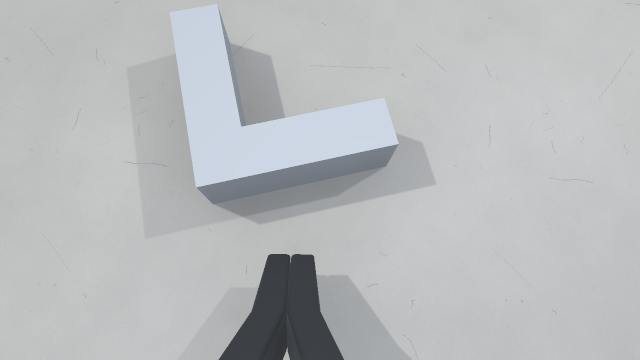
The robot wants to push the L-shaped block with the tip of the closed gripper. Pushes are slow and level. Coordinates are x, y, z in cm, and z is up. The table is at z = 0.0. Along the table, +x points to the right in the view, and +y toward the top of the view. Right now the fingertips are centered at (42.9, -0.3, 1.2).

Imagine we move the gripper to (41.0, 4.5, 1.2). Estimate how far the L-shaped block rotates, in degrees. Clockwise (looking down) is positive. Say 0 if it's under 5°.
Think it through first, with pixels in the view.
The push goes from (291, 275) to (248, 157).
In the view, it goes mostly up.
The center of mass is at (258, 122).
The push's line passes left of the center of mass.
Pushing up, left of the center of mass, turns it clockwise.
Answer: 15

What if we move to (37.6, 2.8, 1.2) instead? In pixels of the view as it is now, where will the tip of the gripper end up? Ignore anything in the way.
(159, 196)
